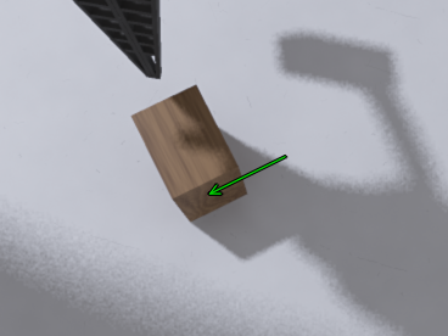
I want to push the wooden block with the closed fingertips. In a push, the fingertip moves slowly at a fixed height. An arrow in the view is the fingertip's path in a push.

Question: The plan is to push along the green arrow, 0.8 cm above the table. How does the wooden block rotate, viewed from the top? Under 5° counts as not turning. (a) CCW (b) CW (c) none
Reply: b
